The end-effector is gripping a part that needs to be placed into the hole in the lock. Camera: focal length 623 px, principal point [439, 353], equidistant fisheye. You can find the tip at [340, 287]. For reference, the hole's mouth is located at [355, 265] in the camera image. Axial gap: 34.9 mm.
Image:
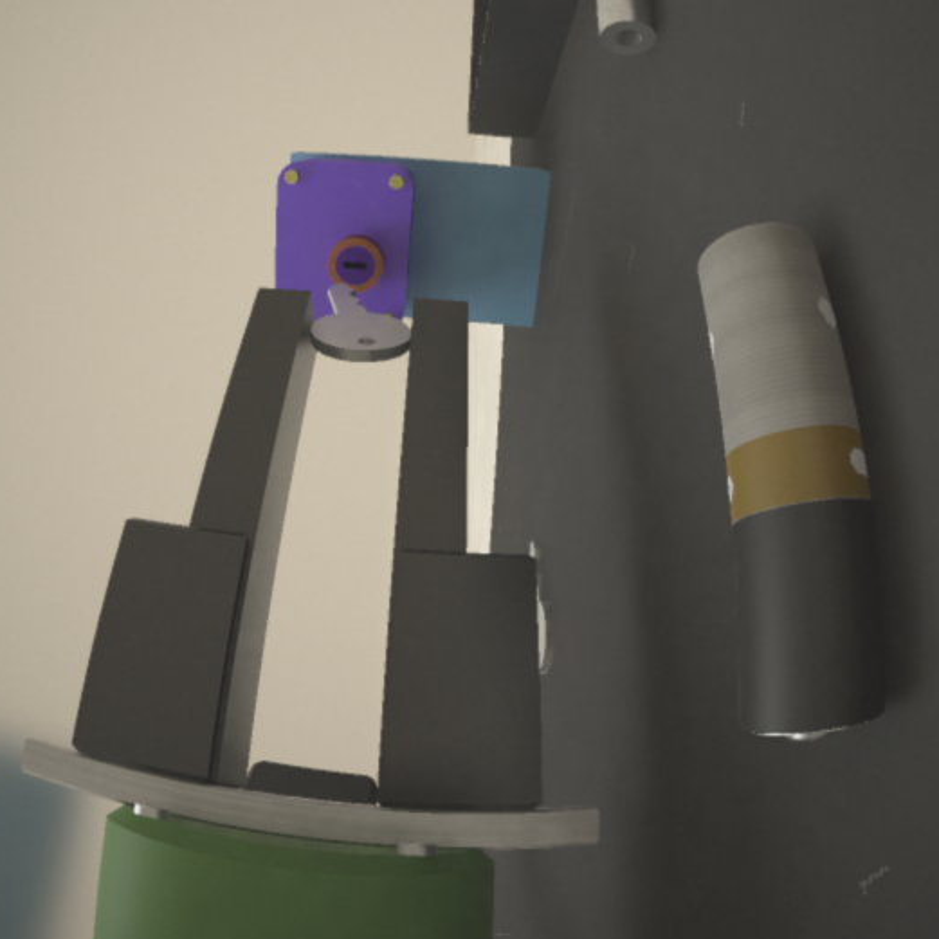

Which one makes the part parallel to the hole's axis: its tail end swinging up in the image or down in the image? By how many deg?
5 deg up

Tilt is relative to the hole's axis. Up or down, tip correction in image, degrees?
Down 5°

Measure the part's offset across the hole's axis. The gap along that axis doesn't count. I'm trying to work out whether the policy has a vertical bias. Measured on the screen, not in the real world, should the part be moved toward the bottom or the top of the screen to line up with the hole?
Bottom

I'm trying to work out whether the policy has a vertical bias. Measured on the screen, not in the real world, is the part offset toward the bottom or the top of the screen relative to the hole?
Top

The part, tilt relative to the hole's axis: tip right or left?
left

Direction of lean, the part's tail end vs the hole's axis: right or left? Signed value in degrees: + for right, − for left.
+16

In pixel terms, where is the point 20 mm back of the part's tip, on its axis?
[351, 312]

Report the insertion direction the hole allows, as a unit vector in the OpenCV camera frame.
[-0.01, -0.34, 0.94]

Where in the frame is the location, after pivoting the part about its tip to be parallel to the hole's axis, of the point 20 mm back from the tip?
[329, 306]

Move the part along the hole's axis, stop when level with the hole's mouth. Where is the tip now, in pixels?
[355, 262]
